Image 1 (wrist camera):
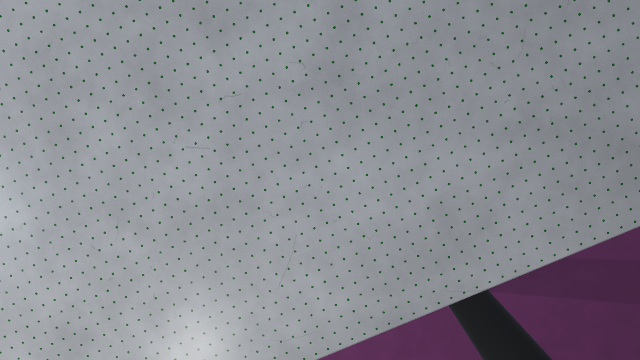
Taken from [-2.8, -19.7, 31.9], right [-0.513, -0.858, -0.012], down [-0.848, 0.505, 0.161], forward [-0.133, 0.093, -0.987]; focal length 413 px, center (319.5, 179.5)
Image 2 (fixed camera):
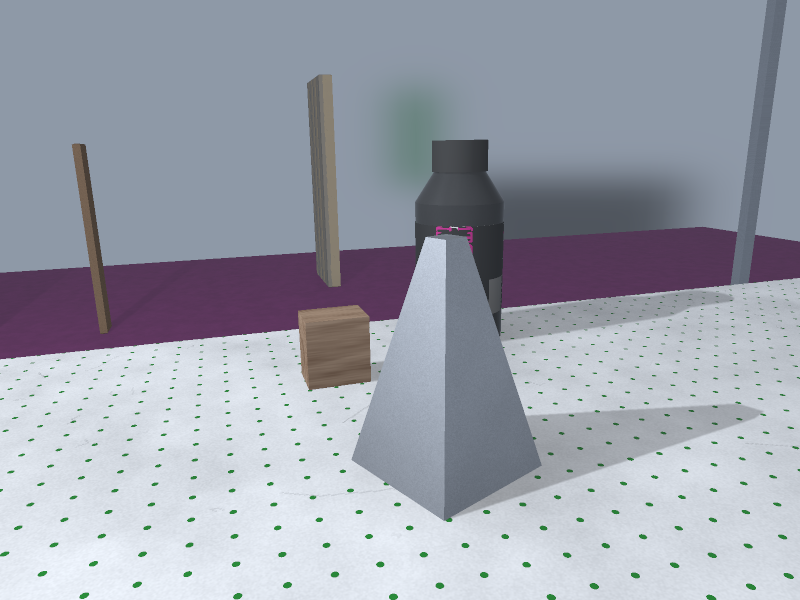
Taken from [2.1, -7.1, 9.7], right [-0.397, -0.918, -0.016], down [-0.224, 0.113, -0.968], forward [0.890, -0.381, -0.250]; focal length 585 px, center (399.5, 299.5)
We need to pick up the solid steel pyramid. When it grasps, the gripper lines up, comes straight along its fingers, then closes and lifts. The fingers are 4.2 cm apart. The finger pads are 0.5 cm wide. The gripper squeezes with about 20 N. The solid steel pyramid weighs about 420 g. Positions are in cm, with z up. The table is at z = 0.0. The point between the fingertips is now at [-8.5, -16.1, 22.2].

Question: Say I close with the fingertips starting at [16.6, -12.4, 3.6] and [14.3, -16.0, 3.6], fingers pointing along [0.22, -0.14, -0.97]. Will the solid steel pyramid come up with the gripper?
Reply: No
